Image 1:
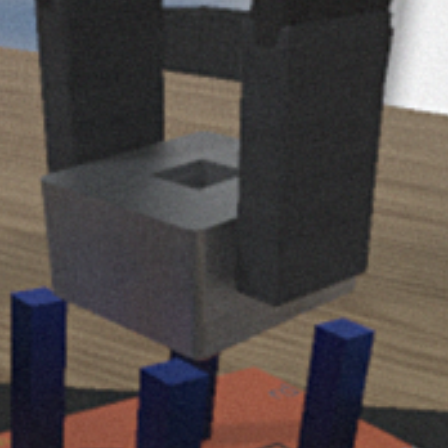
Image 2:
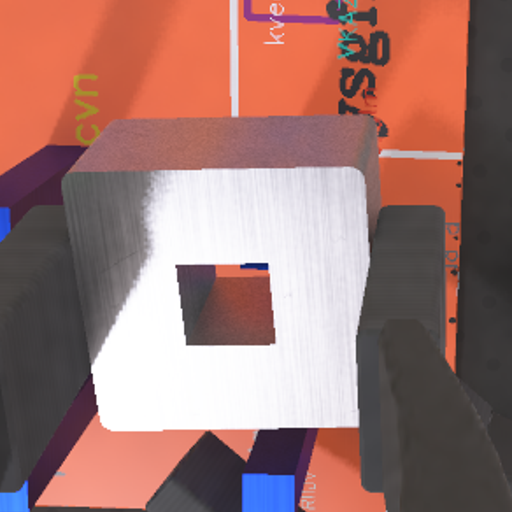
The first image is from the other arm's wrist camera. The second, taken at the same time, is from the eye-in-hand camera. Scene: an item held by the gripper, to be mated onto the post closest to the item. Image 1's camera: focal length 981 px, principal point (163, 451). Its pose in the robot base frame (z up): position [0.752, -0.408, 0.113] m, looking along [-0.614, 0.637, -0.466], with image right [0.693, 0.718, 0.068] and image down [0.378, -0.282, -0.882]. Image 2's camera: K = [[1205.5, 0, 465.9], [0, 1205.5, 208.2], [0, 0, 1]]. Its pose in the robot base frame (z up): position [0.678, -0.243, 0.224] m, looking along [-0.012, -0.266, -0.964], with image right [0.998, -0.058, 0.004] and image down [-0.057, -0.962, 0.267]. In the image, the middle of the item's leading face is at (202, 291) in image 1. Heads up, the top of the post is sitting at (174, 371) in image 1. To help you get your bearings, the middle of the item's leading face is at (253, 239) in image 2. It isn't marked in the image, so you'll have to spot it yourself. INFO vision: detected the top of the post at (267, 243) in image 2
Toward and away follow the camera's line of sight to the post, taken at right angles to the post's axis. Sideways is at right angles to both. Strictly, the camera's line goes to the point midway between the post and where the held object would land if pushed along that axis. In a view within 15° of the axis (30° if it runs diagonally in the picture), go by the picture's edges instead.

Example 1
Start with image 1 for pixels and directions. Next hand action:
Tilt the item's back end 6° right and 5° to the far side, pivoting on its leading end. Roll it 4° clockwise, as seen from its back end. Move the item 3.7 mm left and 3.1 mm to the near side. Then guide it straight on.

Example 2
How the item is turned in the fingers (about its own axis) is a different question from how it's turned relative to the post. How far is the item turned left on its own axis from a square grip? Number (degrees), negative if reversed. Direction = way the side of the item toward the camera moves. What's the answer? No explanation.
-1

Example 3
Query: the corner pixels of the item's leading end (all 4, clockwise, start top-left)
(48, 294), (205, 236), (360, 288), (199, 363)

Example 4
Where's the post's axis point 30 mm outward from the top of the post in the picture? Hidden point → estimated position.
(188, 196)

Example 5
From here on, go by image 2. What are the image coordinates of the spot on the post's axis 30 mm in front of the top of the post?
(231, 311)

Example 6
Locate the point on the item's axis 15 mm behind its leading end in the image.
(233, 287)

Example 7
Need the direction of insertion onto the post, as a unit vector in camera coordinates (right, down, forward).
[0.00, -0.27, 0.96]

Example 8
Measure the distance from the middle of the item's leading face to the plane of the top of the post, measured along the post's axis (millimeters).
13.6 mm

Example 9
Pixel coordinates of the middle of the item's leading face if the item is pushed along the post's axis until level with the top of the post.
(268, 213)

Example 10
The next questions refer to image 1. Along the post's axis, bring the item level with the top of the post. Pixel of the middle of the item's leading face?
(195, 366)
